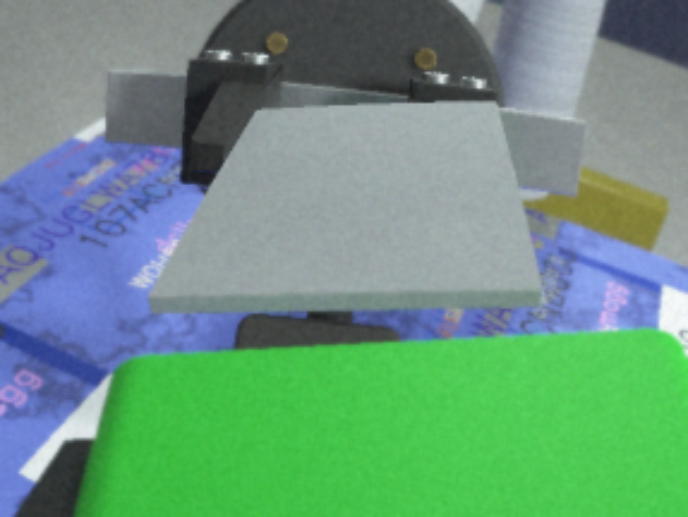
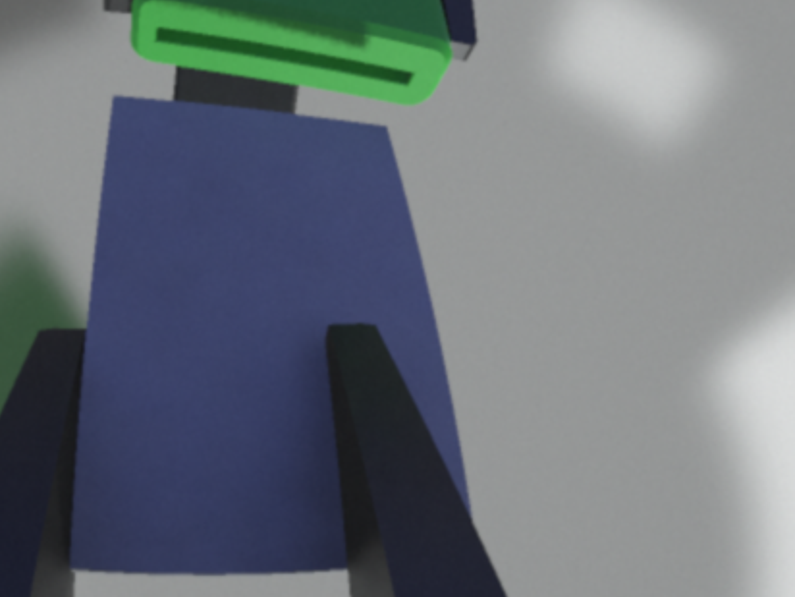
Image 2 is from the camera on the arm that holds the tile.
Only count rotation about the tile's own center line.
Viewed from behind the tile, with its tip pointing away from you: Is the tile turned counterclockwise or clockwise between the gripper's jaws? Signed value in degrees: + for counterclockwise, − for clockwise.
-9
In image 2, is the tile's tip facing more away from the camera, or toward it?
Away
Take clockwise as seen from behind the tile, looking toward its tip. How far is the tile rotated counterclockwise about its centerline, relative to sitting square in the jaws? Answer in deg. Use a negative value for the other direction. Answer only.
-9
